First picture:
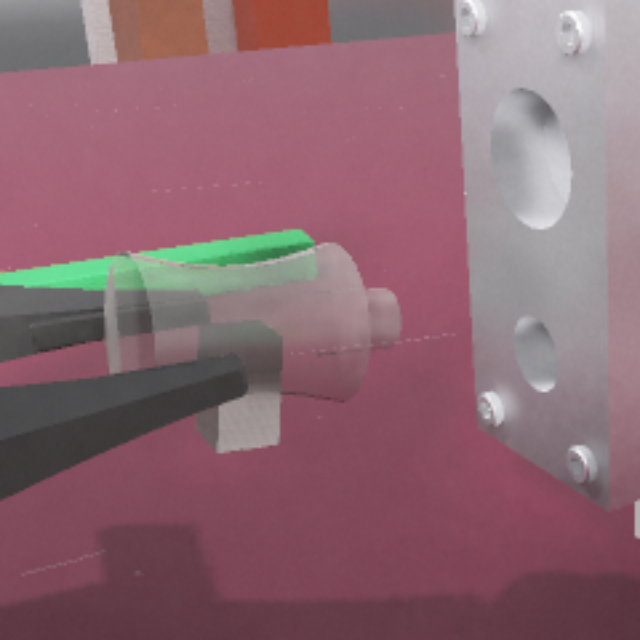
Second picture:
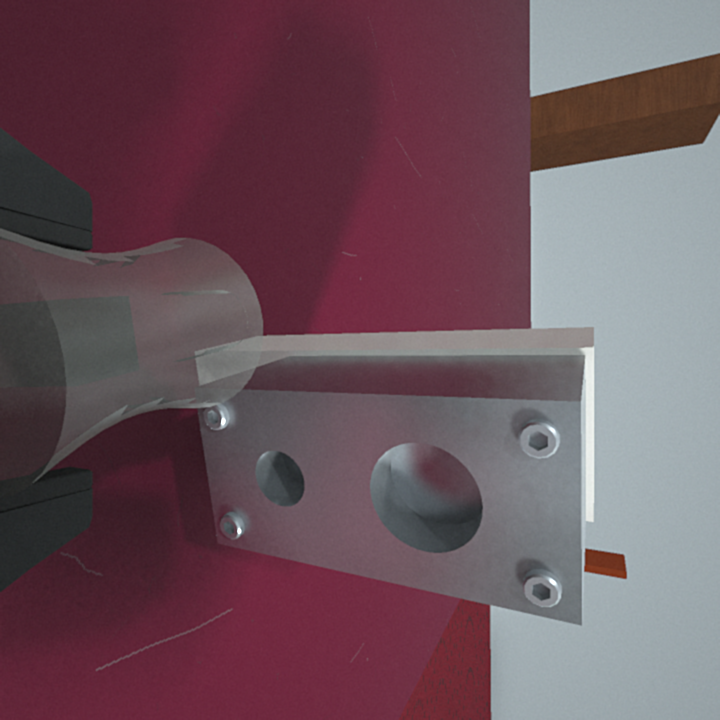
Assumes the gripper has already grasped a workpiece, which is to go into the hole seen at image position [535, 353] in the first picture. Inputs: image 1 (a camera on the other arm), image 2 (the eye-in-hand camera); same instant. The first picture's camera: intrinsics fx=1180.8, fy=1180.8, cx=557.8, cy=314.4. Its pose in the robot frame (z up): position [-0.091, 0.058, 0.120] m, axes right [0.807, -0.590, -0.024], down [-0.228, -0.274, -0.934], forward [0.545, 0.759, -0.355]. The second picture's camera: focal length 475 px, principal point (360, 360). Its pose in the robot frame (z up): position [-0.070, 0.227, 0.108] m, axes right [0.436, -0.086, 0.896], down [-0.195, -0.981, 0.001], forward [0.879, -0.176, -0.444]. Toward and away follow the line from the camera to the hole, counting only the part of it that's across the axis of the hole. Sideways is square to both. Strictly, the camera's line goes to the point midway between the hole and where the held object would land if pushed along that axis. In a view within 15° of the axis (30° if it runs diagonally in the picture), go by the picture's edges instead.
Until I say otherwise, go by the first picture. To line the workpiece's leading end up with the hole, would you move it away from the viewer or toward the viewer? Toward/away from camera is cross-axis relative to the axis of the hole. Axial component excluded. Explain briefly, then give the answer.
The first picture: leading end at (387, 318), hole at (535, 353)
The second picture: leading end at (222, 319), hole at (279, 478)
Let g be the gap along the axis, d the offset away from the first picture's camera, and s the offset downward in the first picture
s ≈ -11.5 mm
In the first picture it looks 21.6 mm out along the axis: 0.85 g + 0.52 d + 0.02 s = 21.6
In the second picture it looks -27.4 mm across the axis (down is positive): -0.99 d - 0.17 s = -27.4
Solving: g = 7.5 mm, d = 29.7 mm
Answer: Toward
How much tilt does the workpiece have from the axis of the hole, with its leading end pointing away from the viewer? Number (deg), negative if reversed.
2
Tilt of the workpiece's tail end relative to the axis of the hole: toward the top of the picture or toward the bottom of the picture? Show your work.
Leading end at (387, 318)
30 mm back along its center line: (207, 333)
If it were straight, that would be at (211, 363)
The difference has a component of 30.0 px toward the top of the picture
At about 6.66 px/mm, that's 30.0 / 6.66 = 4.5 mm
Its tail end leans asin(4.5 / 30) = 9° that way, so its leading end points toward the bottom of the picture
Answer: Up
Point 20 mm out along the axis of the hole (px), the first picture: (416, 389)
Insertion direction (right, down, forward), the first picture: [0.81, -0.23, 0.55]
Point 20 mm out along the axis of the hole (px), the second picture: (204, 532)
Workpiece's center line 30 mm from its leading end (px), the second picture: (67, 343)
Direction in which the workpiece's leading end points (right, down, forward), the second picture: [0.30, -0.17, 0.94]
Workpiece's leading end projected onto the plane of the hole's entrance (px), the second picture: (250, 314)
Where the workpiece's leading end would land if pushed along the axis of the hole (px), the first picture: (426, 307)
